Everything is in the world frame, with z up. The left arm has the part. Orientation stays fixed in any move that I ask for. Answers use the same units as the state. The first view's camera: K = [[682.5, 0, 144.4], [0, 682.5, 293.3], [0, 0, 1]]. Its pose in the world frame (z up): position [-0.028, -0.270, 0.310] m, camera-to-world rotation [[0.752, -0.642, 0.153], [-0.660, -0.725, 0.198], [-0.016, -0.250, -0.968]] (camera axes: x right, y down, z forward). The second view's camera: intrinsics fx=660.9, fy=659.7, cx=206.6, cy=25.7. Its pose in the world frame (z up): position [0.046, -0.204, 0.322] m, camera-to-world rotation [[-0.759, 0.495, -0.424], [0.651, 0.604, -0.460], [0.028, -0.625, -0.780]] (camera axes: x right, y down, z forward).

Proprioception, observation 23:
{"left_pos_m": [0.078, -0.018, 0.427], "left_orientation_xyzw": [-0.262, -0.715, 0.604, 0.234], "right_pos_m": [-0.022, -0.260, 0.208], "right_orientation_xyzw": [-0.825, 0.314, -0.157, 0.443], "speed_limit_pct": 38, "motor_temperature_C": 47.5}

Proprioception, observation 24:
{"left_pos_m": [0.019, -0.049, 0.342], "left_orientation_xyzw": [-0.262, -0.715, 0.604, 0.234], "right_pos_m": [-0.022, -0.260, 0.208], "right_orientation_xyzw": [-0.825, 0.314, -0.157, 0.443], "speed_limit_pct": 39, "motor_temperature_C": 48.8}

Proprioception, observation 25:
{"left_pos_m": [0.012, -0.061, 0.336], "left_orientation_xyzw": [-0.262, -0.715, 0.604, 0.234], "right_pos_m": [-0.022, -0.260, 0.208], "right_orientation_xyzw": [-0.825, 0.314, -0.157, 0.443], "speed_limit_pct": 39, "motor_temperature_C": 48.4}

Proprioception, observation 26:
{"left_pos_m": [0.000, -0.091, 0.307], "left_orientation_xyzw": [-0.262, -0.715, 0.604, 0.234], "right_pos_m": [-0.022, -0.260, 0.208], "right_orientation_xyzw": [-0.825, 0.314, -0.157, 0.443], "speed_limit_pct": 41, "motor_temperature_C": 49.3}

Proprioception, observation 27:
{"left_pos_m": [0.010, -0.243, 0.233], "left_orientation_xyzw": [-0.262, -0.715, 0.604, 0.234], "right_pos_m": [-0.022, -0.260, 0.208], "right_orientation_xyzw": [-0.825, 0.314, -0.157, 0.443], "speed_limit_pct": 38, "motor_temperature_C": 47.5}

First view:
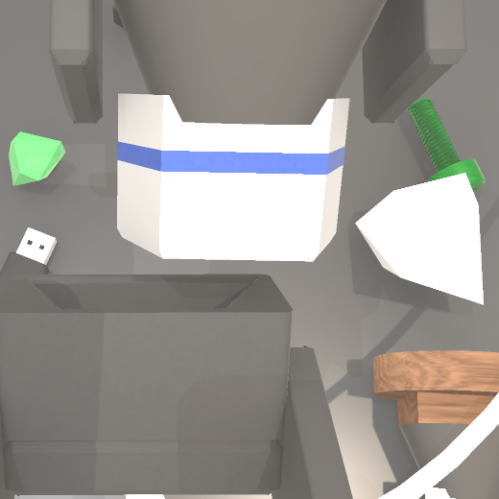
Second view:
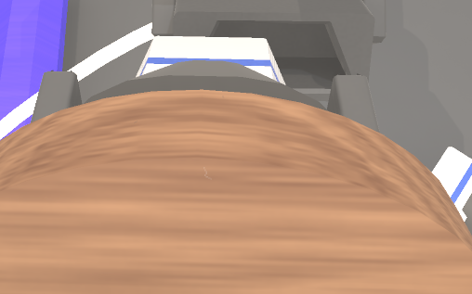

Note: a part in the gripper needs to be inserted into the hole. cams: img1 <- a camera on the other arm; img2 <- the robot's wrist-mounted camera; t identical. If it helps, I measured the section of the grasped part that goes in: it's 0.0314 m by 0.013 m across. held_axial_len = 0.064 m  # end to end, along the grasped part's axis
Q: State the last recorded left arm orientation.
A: [-0.262, -0.715, 0.604, 0.234]

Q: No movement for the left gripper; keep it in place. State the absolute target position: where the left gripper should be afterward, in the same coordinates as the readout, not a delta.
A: [0.010, -0.243, 0.233]
